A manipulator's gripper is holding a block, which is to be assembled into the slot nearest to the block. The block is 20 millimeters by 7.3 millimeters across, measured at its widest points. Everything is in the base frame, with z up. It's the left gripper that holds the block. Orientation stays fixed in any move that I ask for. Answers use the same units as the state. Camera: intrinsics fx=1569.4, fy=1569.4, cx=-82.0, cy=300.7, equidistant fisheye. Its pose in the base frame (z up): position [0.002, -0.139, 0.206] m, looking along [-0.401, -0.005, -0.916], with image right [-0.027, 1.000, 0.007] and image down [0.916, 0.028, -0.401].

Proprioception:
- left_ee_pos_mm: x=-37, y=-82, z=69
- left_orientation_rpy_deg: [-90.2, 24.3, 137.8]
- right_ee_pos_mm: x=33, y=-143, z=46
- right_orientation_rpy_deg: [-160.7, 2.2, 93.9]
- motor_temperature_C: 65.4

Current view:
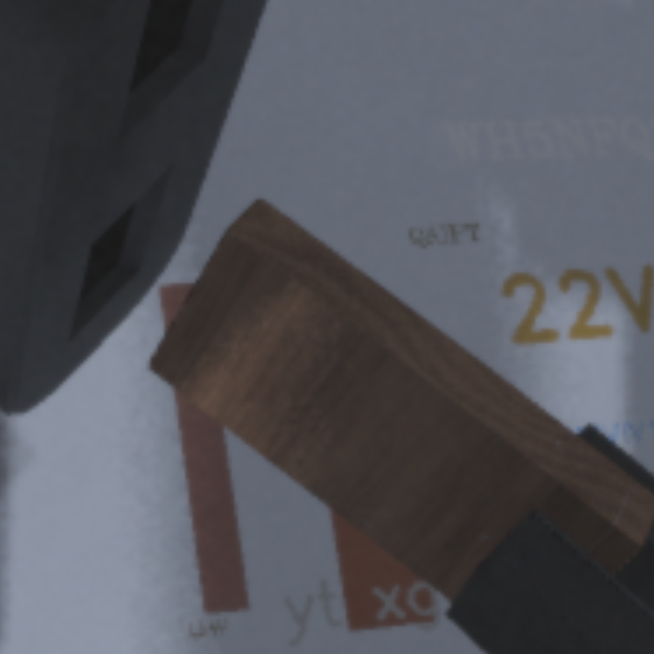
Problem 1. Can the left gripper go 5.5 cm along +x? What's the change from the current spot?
x=55, y=0, z=0
